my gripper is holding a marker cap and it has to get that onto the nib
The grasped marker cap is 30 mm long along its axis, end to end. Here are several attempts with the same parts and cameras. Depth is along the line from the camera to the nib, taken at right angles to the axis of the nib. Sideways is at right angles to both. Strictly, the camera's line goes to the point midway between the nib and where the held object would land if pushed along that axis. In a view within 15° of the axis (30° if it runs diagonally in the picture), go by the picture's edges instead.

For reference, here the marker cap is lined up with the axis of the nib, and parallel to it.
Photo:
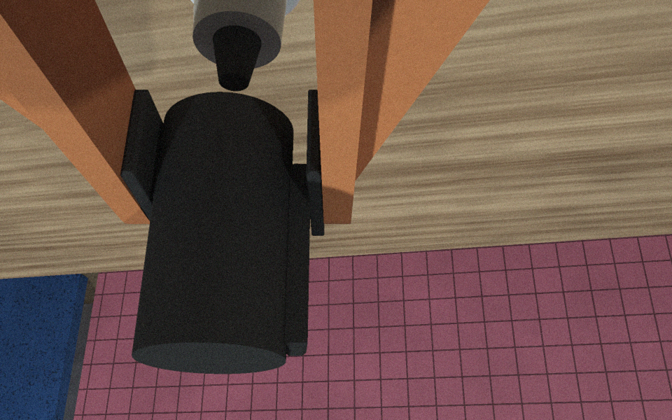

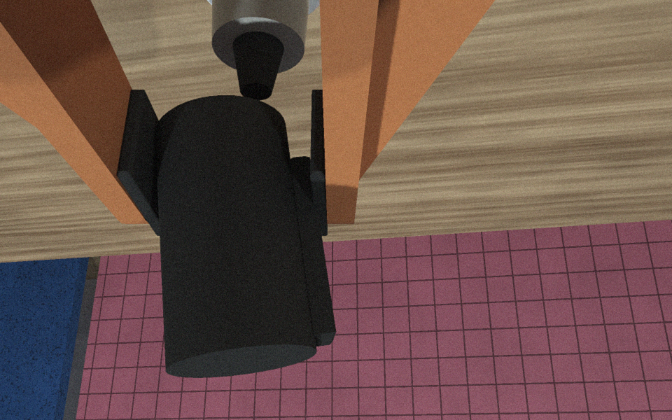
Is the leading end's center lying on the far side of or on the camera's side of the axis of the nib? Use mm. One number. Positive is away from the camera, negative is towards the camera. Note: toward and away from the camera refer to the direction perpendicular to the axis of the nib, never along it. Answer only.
3
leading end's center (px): (221, 130)
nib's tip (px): (255, 91)
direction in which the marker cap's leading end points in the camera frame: [-0.15, -0.91, 0.38]

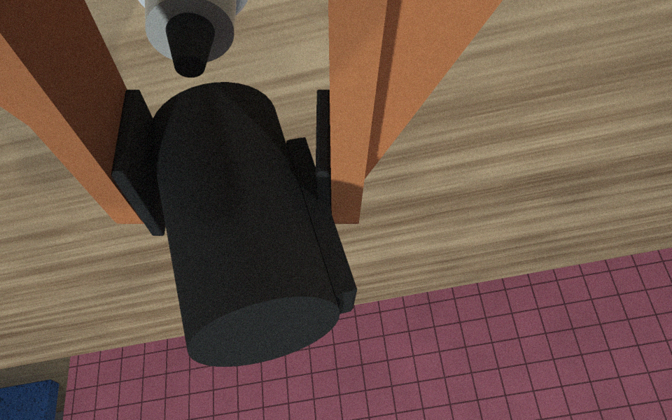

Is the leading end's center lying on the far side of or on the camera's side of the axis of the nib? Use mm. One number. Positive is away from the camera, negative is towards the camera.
2
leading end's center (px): (214, 126)
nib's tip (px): (189, 67)
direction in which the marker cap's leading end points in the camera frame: [-0.28, -0.81, 0.51]

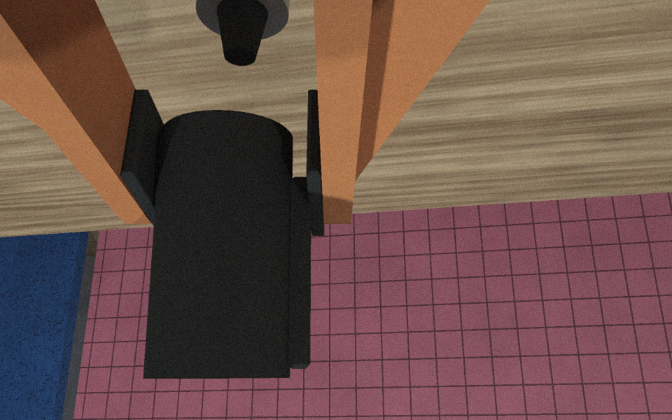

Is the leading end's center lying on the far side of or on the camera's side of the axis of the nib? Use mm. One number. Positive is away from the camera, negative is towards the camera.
3

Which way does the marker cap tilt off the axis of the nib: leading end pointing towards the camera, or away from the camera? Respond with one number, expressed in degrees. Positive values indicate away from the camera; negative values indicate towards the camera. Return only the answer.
-6
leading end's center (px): (227, 135)
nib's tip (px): (239, 57)
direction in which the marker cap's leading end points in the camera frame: [-0.01, -0.97, 0.25]

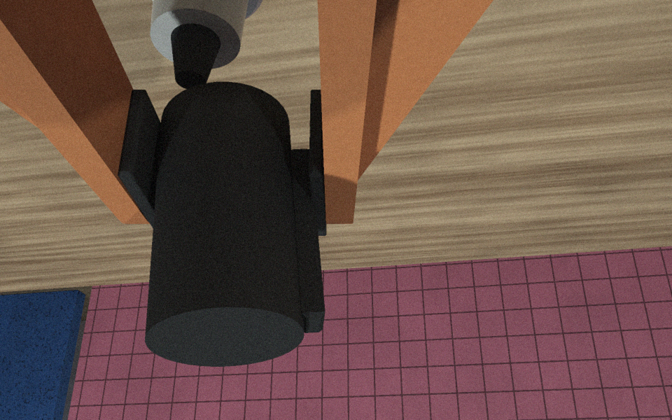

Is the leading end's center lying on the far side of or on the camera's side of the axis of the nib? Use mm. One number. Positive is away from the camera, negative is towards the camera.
1

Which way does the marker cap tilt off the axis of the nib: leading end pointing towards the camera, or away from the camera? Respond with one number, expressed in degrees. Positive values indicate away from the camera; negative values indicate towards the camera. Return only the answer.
7
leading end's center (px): (226, 124)
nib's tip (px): (190, 80)
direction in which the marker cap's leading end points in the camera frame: [-0.09, -0.84, 0.54]

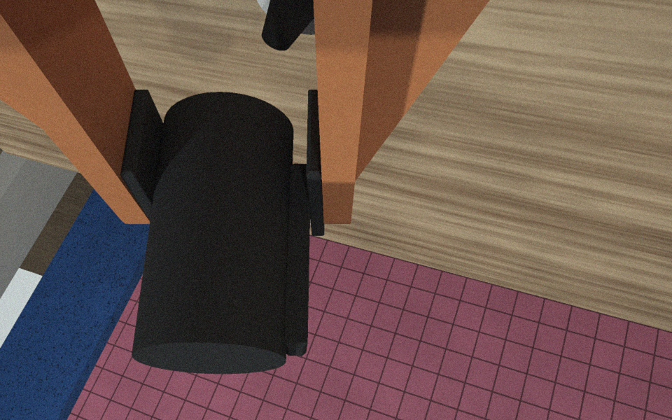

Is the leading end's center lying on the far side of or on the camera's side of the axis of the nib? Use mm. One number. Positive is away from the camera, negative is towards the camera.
3

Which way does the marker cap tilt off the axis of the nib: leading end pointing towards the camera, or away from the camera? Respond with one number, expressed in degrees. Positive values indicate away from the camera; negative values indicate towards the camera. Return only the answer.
8
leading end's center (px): (229, 128)
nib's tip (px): (275, 40)
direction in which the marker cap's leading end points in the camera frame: [0.00, -0.91, 0.42]

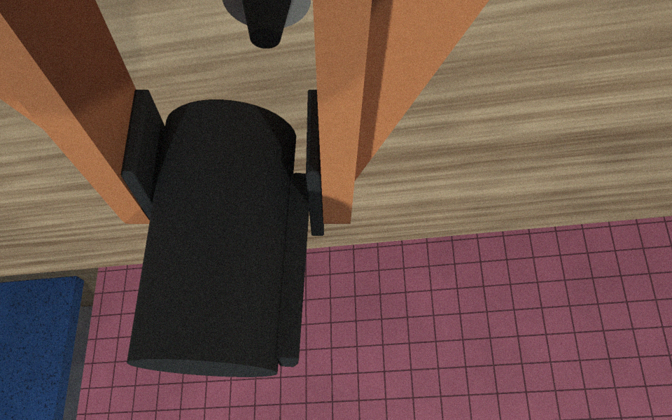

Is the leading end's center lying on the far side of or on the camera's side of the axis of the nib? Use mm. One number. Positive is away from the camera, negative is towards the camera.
4

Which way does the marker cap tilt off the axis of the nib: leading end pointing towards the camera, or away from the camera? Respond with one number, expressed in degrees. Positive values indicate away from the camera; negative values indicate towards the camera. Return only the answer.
-5
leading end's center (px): (232, 131)
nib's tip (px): (265, 38)
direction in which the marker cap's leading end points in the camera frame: [0.05, -0.94, 0.35]

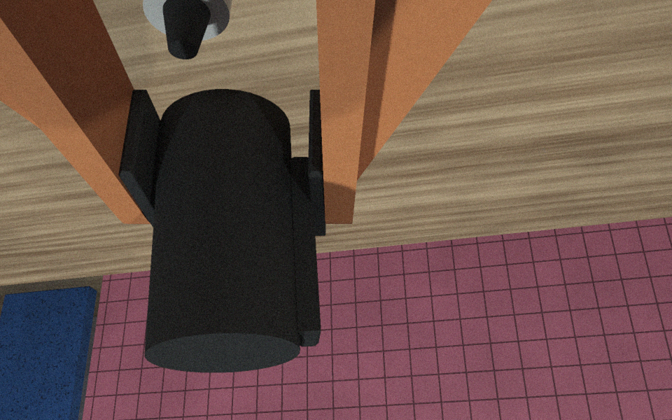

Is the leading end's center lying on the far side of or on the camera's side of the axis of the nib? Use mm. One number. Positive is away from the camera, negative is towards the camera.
-2

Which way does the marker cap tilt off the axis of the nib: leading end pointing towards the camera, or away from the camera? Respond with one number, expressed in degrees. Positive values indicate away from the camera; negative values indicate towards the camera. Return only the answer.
2
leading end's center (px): (226, 127)
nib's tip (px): (182, 50)
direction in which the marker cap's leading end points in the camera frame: [-0.07, -0.89, 0.45]
